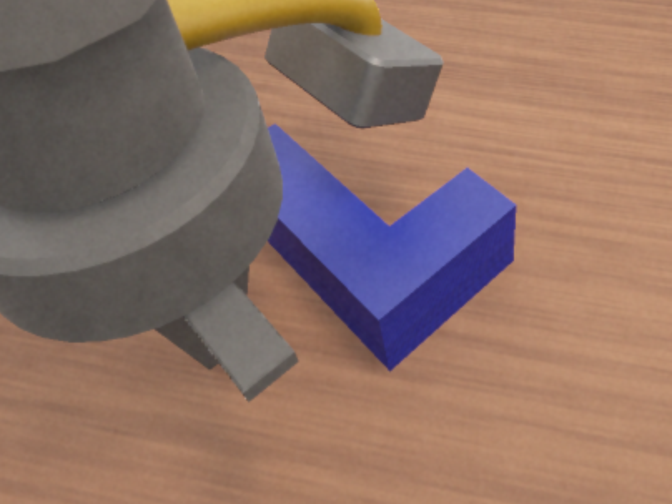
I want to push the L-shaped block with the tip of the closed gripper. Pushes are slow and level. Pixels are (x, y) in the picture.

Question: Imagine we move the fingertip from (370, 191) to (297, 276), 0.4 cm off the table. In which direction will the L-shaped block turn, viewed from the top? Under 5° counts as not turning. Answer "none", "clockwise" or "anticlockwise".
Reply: anticlockwise
